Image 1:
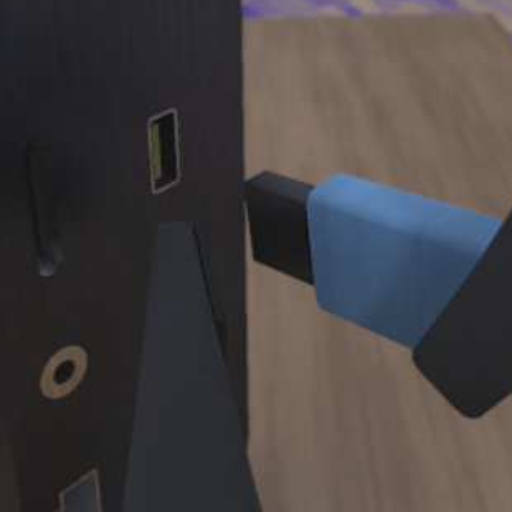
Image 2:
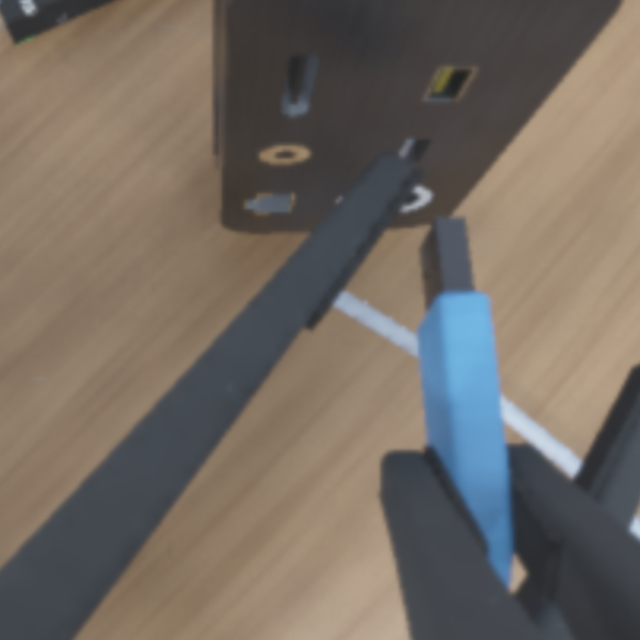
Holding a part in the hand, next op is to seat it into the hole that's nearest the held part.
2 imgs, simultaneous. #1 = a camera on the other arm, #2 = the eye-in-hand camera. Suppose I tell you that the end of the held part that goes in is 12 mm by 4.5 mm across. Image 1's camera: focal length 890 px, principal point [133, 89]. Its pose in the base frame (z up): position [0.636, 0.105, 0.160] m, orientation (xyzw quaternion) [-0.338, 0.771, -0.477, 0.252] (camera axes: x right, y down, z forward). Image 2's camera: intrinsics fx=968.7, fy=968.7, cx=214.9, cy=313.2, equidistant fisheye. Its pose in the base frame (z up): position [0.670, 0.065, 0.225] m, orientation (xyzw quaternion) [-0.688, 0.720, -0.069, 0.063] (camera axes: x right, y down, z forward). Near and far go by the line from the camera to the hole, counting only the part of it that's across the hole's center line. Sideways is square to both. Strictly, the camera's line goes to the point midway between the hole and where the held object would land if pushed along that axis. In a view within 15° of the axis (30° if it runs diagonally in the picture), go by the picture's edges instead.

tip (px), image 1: [258, 215]
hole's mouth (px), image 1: [164, 151]
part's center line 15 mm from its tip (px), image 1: [348, 248]
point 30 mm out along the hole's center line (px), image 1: [315, 225]
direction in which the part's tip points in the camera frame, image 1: [-0.62, -0.16, 0.77]
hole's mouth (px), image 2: [449, 84]
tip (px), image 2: [441, 232]
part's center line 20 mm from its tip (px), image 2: [456, 366]
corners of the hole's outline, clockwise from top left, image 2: [442, 67], [474, 67], [455, 100], [425, 100]
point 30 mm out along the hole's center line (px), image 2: [471, 275]
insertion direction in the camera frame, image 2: [-0.05, -0.98, 0.19]
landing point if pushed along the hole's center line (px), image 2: [423, 82]
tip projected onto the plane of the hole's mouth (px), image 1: [143, 156]

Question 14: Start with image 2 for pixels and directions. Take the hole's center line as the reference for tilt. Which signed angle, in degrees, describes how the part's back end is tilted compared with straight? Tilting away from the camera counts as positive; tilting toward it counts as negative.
-8°

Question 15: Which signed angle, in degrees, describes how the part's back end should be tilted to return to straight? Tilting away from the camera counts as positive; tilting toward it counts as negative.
+8°

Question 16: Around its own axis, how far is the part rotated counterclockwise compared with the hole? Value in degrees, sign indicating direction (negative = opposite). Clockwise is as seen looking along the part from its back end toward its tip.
0

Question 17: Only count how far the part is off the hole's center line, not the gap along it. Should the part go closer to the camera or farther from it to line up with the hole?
Farther

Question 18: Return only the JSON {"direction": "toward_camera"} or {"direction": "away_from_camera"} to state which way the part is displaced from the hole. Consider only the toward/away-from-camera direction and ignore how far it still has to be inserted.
{"direction": "toward_camera"}

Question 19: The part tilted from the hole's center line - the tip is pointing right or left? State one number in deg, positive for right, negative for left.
-1

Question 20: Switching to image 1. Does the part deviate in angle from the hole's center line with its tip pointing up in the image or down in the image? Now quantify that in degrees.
5° down

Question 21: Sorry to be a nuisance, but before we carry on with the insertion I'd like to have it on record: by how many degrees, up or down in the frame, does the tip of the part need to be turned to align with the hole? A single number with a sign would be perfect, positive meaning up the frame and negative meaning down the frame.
+5°

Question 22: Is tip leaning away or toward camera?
away
